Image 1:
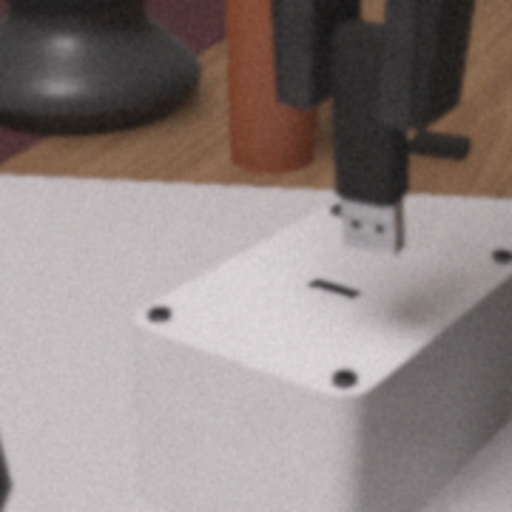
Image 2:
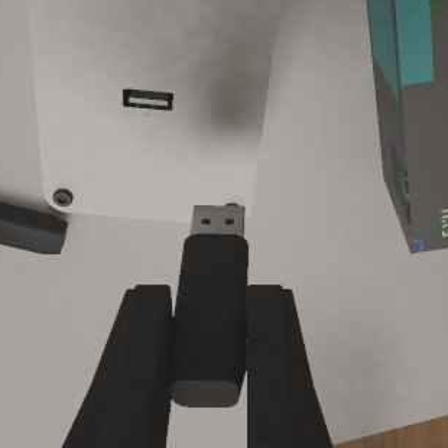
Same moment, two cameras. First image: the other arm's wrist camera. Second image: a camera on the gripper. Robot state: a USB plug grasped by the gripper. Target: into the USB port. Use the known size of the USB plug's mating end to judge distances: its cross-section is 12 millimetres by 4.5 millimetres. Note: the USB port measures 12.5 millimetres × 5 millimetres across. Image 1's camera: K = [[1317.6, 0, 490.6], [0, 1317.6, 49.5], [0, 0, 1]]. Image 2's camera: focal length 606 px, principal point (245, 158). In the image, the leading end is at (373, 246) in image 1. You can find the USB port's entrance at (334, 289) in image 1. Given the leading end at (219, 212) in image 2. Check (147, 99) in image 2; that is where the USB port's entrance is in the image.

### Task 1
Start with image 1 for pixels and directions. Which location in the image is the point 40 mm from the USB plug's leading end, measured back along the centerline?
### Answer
(368, 63)
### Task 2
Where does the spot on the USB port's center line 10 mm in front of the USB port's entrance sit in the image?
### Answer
(335, 248)
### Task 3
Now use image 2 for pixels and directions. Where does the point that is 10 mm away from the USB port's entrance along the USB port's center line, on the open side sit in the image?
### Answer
(142, 118)
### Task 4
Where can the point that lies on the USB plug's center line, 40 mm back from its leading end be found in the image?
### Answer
(207, 359)
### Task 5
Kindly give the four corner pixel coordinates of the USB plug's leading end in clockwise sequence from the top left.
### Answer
(193, 204), (244, 205), (244, 219), (194, 218)
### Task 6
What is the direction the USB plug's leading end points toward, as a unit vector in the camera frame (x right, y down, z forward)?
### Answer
[0.02, -0.60, 0.80]
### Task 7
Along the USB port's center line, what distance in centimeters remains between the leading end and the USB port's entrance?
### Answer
2.21 cm
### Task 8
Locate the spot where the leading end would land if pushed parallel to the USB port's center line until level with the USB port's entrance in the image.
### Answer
(222, 163)
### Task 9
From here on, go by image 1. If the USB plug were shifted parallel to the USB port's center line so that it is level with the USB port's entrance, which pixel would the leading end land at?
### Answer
(369, 344)
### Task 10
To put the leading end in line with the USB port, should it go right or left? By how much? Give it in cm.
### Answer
left, 0.81 cm
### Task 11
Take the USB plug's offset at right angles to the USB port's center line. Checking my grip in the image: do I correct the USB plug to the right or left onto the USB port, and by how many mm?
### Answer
Left, 8.1 mm
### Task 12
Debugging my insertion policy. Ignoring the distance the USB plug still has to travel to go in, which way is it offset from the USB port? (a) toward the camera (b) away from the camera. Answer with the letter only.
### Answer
a
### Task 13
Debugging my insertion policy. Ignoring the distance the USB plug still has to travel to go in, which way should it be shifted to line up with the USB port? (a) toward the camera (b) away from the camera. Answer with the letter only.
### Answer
b
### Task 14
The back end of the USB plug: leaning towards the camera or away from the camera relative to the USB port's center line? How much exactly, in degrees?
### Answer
towards, 5 degrees
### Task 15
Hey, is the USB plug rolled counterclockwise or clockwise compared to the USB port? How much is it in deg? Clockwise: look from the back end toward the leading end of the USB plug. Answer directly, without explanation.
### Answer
counterclockwise, 6 degrees
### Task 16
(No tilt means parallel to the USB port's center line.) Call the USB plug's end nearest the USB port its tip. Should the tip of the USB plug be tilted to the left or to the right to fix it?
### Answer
The tip should be tilted to the left.
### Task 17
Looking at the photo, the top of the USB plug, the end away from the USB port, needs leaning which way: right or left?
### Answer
right
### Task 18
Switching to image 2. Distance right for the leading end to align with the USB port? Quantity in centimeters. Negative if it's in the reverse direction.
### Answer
-2.16
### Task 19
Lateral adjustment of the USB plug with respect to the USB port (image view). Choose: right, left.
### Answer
Left
